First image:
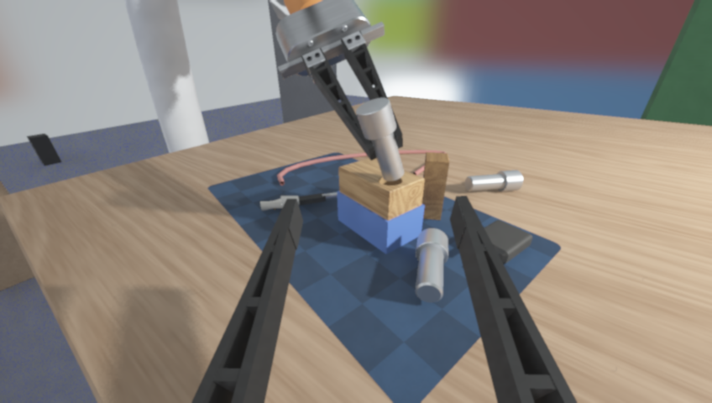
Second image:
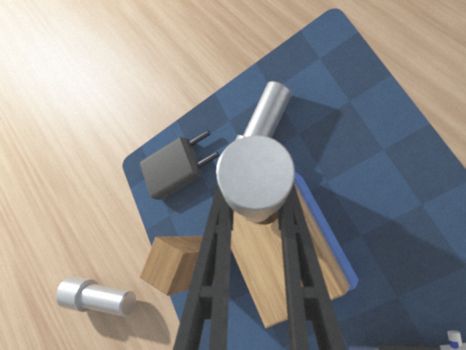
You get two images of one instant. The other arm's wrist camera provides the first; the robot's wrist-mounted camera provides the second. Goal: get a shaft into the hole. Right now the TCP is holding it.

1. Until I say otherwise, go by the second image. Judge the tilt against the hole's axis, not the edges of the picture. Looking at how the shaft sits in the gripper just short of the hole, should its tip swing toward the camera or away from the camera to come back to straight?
Its tip should swing 18° toward the camera.
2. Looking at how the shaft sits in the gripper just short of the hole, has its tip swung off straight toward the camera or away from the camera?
Its tip has swung 18° away from the camera.
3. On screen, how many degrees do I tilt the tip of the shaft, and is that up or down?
10°, up
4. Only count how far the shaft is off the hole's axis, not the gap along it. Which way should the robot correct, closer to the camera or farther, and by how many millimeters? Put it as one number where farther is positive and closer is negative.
-2.8 mm
